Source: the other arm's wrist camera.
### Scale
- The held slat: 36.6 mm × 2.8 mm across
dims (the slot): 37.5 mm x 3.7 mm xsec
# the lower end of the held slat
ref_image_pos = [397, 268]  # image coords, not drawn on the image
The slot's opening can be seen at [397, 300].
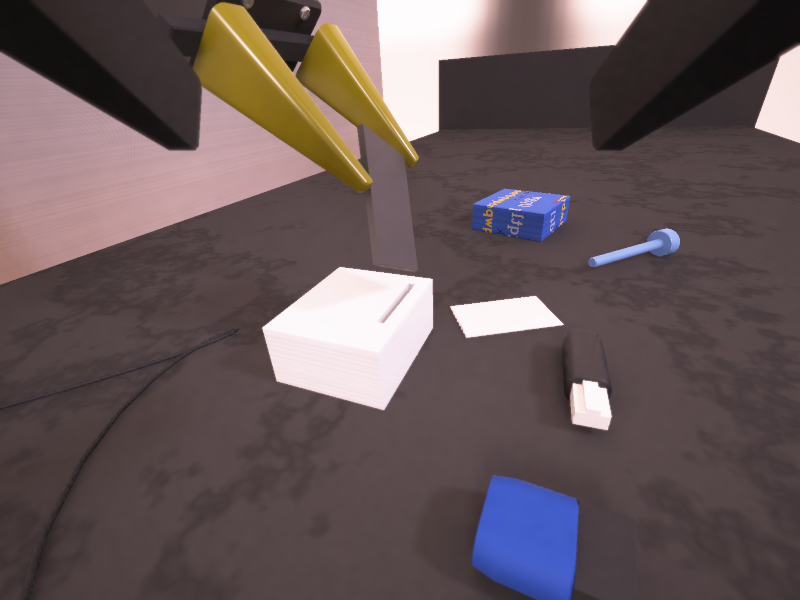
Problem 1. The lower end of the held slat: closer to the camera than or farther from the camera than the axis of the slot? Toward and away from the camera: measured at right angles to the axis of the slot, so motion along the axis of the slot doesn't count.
Closer

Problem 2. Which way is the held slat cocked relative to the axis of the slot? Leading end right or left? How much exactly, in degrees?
3 degrees right

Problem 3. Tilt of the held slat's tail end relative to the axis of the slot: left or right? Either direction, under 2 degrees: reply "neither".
Left

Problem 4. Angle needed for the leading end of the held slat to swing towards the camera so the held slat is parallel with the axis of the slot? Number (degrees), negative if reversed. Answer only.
-32

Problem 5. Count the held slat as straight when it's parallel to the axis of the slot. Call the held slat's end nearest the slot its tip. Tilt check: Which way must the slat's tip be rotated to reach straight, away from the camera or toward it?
The tip must be rotated 32° away from the camera.
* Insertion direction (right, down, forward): [0.05, 0.87, 0.49]
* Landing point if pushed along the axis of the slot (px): [400, 308]
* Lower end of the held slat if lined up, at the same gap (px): [394, 262]
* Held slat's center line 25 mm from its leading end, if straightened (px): [394, 208]
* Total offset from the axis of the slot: 7.0 mm
